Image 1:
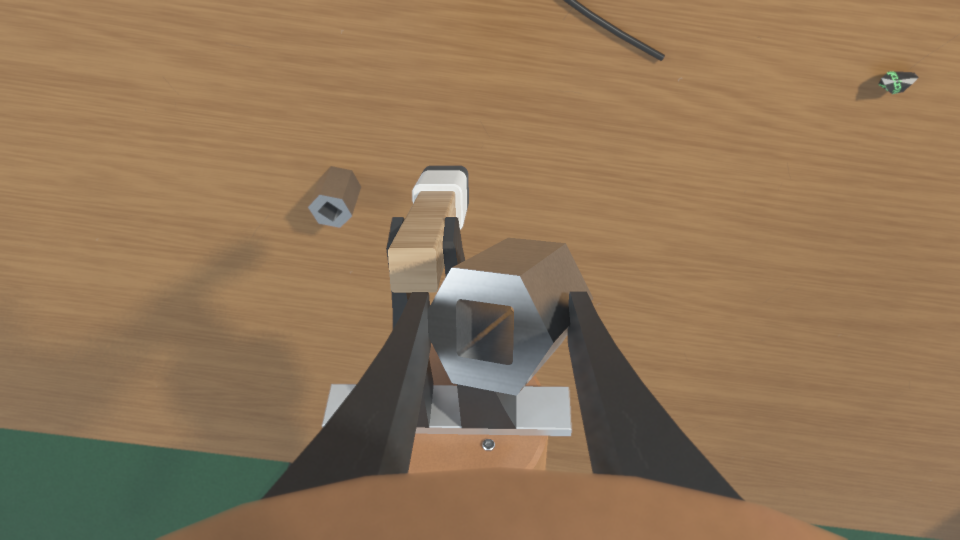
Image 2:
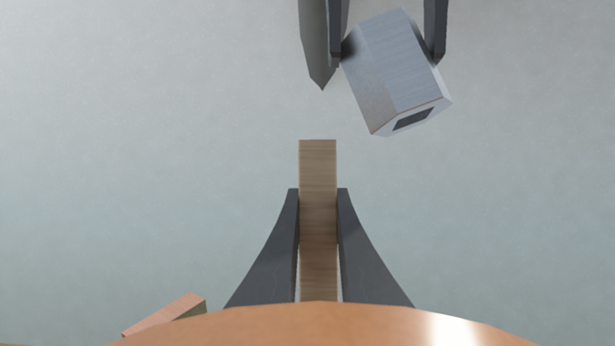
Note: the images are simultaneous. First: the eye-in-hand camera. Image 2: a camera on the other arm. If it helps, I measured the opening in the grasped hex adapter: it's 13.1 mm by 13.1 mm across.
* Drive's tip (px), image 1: (412, 270)
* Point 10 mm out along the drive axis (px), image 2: (316, 113)
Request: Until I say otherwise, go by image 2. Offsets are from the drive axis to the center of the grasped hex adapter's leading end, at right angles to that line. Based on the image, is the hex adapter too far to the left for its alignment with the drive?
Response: No
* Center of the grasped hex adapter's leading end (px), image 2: (412, 119)
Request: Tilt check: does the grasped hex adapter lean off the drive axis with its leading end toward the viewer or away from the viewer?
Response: Toward
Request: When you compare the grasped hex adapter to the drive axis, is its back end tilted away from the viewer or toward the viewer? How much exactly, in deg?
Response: Away, 4 degrees
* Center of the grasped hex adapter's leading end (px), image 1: (535, 290)
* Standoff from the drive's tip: 7 mm
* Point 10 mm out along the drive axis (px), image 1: (407, 284)
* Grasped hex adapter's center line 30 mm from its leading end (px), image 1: (490, 327)
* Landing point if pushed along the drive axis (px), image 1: (534, 279)
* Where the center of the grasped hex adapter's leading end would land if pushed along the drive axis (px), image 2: (413, 140)
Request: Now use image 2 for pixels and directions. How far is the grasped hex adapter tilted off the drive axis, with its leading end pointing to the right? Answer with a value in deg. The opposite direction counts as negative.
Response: 21
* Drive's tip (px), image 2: (317, 142)
